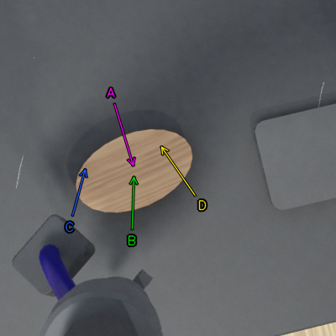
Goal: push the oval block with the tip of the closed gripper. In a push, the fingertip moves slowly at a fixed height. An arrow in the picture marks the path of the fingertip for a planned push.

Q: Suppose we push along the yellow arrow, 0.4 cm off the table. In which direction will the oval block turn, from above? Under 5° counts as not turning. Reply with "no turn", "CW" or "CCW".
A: CCW
